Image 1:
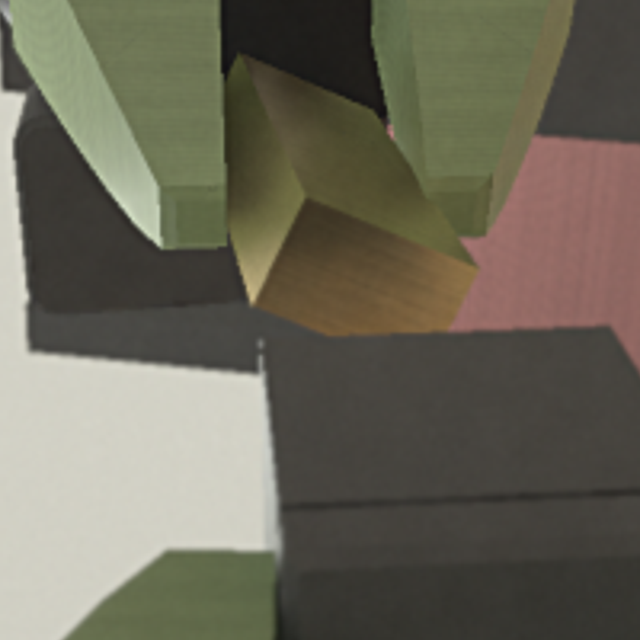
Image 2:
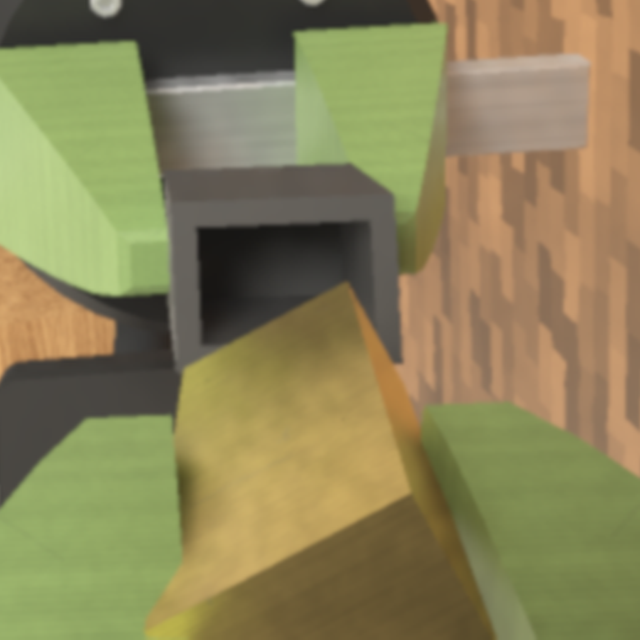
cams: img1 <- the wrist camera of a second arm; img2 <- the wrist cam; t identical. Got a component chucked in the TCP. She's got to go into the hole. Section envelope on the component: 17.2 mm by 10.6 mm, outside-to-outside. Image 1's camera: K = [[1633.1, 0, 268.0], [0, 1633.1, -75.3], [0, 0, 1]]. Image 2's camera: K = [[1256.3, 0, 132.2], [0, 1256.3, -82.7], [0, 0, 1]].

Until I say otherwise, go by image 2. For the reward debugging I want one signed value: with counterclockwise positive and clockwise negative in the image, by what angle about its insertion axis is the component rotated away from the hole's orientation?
27°
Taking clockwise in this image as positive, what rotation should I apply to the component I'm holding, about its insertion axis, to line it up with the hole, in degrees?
+27°
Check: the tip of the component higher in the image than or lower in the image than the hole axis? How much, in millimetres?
Lower, 3.3 mm
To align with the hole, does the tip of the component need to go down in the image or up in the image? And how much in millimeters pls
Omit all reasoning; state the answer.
Up, 3.3 mm
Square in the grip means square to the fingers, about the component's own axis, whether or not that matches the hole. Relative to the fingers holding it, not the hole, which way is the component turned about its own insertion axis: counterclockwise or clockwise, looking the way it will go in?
Counterclockwise
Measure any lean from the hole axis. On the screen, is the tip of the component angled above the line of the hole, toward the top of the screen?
Yes
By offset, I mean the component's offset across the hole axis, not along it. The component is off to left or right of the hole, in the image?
Left
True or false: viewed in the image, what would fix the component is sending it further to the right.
True
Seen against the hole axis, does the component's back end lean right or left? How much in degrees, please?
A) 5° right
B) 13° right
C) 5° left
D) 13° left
C
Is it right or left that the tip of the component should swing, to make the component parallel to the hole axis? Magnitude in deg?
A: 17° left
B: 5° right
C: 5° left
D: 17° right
C
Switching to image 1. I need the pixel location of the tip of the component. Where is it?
[366, 287]
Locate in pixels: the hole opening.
[436, 453]
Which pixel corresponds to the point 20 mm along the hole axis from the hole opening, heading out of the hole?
[401, 340]
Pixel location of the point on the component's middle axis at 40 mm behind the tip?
[294, 139]
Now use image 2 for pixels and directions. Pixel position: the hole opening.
[286, 282]
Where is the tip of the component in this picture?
[293, 376]
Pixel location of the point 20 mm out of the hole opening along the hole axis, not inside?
[311, 328]
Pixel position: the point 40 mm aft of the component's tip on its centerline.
[317, 597]
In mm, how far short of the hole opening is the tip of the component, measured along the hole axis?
24.1 mm
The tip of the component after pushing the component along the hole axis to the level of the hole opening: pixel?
[265, 313]
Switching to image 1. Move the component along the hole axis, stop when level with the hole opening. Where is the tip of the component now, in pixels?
[402, 413]
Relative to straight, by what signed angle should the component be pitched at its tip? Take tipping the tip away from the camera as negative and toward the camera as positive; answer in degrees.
+3°
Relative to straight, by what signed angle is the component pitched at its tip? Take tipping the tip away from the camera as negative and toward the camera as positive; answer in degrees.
-3°
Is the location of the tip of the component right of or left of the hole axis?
Left
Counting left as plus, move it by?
-1.5 mm
